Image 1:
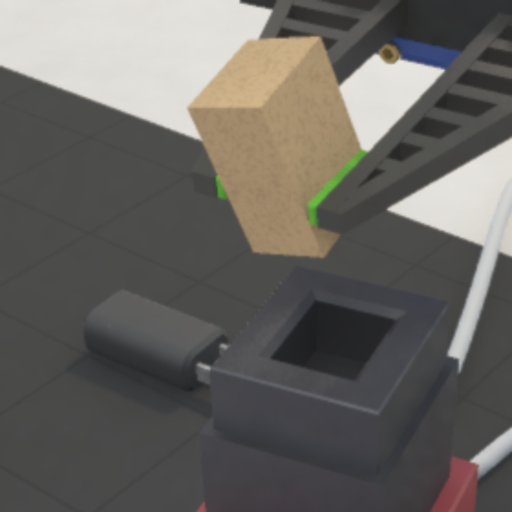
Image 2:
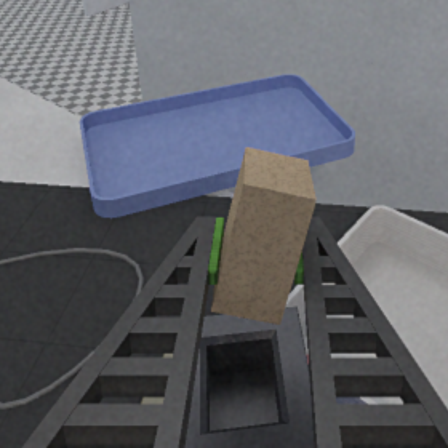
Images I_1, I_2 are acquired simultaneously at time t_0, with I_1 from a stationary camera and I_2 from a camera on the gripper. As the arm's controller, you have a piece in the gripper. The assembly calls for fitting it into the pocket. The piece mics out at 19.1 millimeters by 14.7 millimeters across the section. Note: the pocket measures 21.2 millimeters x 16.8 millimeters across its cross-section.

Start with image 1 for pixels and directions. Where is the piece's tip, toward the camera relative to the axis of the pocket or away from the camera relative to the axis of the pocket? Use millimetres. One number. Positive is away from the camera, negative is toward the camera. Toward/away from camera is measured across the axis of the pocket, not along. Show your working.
Image 1: tip at [315, 219], pocket at [333, 333]
Image 2: tip at [246, 289], pocket at [241, 377]
Let g be the gap along the axis, d the offset away from image 1's camera, and s the offset to the right in image 1
s ≈ -3.3 mm
In image 1 it looks 19.5 mm out along the axis: 0.81 g + 0.58 d = 19.5
In image 2 it looks 16.9 mm out along the axis: 0.56 g - 0.75 d - 0.34 s = 16.9
Solving: g = 25.5 mm, d = -2.0 mm
Final answer: -2.0
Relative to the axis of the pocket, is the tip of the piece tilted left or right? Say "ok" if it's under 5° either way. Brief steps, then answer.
Tip at [315, 219]
20 mm back along its center line: [274, 121]
If it were straight, that would be at [314, 111]
The difference has a component of 40.1 px left
At about 6.16 px/mm, that's 40.1 / 6.16 = 6.5 mm
Its top leans asin(6.5 / 20) = 19° that way, so its tip points right
Final answer: right
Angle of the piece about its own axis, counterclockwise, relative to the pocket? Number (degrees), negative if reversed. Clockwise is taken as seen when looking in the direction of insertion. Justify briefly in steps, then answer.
Across its tip, its midline runs from [281, 217] to [350, 221]
Matched to the pocket, that would run from [278, 220] to [352, 218]
So it's rolled about 7° clockwise
Final answer: -7
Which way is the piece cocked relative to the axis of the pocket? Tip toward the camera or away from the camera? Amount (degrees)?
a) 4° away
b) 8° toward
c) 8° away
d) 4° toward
a
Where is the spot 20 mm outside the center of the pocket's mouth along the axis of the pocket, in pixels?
[334, 240]
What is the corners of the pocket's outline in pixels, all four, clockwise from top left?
[315, 293], [396, 313], [353, 375], [268, 353]
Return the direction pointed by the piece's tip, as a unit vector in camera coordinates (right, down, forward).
[0.33, 0.68, 0.65]
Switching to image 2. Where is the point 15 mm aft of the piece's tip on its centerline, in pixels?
[262, 230]
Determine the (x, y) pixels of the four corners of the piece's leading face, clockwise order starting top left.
[217, 258], [277, 270], [280, 325], [210, 311]
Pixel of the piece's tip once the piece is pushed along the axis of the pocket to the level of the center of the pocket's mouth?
[249, 363]
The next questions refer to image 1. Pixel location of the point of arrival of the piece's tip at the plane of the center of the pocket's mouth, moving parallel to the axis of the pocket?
[315, 339]
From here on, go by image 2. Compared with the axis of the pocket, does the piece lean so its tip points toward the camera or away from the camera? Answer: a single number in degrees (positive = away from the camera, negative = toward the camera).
-12
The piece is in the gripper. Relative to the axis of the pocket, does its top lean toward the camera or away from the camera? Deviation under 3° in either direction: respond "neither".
away
